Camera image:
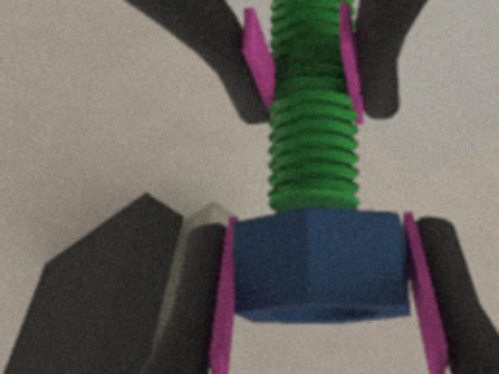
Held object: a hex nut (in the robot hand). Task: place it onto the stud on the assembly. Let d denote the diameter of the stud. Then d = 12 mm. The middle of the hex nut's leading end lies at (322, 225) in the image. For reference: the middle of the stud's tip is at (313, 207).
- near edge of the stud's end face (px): (313, 195)
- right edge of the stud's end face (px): (359, 207)
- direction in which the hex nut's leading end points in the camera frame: [-0.02, -0.91, 0.41]
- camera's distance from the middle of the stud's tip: 12.0 cm
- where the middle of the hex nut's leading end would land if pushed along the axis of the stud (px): (321, 197)
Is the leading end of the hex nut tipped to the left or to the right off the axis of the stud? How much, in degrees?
left, 1 degree
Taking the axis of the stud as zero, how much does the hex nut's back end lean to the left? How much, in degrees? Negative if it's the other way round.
-1
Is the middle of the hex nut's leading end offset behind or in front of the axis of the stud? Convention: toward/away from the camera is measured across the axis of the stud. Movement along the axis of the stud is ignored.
in front
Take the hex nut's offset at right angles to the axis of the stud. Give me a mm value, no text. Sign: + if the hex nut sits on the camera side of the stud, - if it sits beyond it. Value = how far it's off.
4.7
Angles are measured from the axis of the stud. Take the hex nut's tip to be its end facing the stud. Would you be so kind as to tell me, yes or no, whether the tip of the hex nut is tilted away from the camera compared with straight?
No
